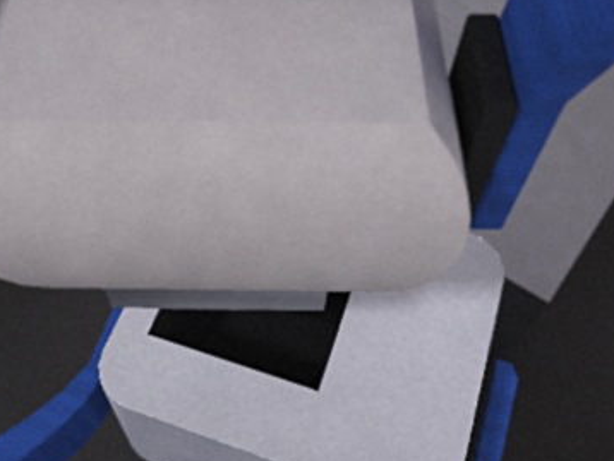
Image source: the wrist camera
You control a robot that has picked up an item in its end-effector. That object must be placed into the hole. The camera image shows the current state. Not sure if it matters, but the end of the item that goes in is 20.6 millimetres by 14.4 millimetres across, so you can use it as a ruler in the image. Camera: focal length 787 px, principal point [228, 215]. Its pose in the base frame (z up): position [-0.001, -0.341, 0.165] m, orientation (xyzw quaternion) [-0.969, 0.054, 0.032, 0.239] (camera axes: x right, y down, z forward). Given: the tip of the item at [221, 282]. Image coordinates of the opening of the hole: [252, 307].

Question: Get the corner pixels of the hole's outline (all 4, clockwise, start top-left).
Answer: [196, 235], [352, 281], [316, 388], [150, 332]
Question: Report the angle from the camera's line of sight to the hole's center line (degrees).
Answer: 27°
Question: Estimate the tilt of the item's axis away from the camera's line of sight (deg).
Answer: 28°
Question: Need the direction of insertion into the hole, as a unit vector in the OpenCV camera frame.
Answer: [0.05, 0.55, 0.83]
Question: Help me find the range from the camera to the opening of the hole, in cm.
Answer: 9.7 cm
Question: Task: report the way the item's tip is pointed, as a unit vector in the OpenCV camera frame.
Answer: [0.02, 0.54, 0.84]
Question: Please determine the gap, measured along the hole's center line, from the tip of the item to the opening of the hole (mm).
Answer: 10.3 mm
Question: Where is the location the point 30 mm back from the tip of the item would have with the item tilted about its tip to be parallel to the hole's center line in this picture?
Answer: [198, 98]
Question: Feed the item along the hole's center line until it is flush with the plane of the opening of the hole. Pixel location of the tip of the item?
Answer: [226, 323]
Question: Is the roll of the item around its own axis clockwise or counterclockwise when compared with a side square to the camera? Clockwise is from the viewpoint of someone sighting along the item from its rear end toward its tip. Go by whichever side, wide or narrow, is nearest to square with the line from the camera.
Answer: clockwise
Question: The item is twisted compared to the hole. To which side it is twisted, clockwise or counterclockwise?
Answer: Counterclockwise
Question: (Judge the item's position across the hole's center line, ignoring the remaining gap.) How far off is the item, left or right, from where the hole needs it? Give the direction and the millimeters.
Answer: 3.3 mm left
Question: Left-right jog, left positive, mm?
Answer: -3.3 mm
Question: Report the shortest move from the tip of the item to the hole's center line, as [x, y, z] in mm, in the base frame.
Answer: [3.3, 1.8, -0.3]
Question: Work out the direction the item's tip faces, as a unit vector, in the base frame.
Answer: [-0.07, -0.09, -0.99]
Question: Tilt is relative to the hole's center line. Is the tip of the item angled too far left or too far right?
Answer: Too far left
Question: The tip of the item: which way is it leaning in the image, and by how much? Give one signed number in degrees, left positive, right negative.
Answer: 2°
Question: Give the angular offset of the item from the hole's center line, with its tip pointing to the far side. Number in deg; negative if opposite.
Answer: 1
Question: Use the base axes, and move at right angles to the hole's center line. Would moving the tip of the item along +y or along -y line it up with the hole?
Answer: +y
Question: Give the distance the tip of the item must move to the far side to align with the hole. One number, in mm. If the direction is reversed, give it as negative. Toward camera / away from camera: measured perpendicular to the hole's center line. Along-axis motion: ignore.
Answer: 1.8
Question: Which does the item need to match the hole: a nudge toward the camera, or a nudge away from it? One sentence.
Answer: It needs a nudge away from the camera.
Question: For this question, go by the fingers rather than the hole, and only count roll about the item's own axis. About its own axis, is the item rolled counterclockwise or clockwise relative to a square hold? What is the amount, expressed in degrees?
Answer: 0°
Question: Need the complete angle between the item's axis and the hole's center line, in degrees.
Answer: 2°
